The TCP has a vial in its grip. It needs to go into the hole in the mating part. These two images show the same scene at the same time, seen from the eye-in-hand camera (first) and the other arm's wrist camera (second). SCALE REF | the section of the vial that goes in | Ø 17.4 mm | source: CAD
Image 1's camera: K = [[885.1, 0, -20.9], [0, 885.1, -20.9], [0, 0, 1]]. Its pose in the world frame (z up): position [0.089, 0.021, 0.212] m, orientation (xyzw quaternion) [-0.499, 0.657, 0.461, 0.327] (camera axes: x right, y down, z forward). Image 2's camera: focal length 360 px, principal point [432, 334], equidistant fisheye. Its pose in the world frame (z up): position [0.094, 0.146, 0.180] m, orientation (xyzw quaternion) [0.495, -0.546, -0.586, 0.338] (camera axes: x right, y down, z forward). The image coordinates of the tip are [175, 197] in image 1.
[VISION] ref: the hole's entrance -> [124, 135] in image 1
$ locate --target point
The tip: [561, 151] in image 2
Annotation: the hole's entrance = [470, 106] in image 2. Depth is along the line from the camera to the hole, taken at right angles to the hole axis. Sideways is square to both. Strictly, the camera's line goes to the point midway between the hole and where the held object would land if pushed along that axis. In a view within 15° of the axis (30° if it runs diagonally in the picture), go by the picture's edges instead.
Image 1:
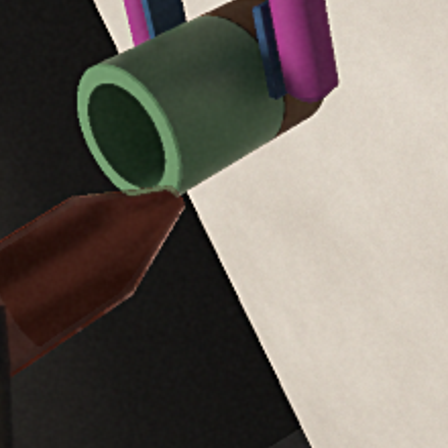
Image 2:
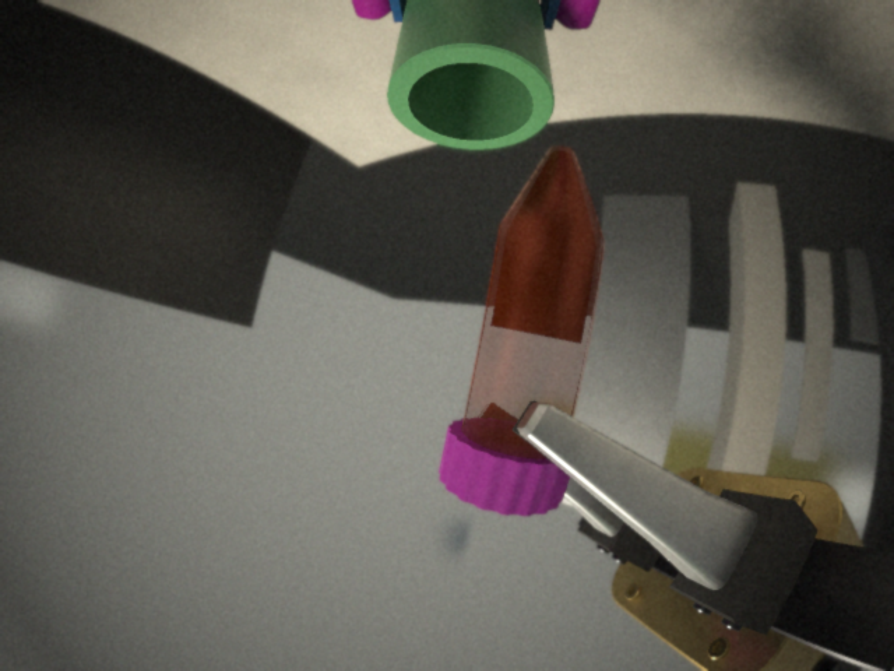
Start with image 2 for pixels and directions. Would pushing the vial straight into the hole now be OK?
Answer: No. Tilt the vial's tail end 7.7° right and 5.9° to the near side, pivoting on its tip. Shift the vial 15 mm left and 7 mm to the near side. Then slide it straight in.
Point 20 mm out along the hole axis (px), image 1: [36, 182]
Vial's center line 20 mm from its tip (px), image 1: [76, 260]
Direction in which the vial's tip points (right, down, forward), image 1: [0.84, -0.41, 0.34]
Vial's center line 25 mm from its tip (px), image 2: [543, 292]
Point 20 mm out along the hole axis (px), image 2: [465, 212]
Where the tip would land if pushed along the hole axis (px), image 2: [559, 132]
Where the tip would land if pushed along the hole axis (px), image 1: [193, 186]
